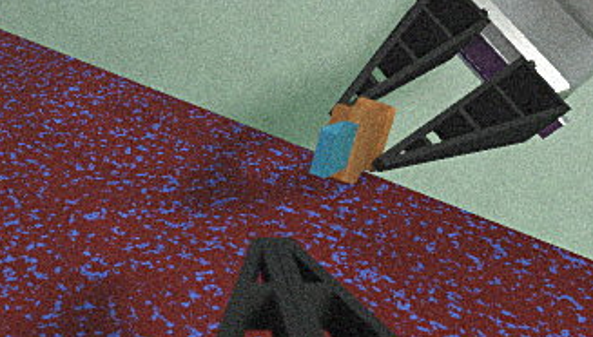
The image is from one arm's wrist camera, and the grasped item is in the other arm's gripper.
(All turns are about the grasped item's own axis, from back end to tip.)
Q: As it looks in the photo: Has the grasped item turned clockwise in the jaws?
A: no
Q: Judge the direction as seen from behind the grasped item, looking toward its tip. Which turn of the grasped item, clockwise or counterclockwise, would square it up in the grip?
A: counterclockwise
